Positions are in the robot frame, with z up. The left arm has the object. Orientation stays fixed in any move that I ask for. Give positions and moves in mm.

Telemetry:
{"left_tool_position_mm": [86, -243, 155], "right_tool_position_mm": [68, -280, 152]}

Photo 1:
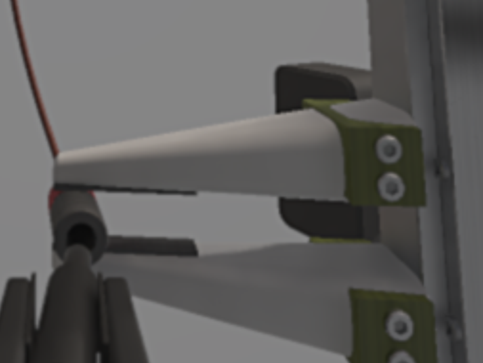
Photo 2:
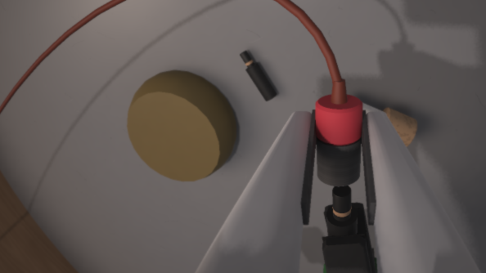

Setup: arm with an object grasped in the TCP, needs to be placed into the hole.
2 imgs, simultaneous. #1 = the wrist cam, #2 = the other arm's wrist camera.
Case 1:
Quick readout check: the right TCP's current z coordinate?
152
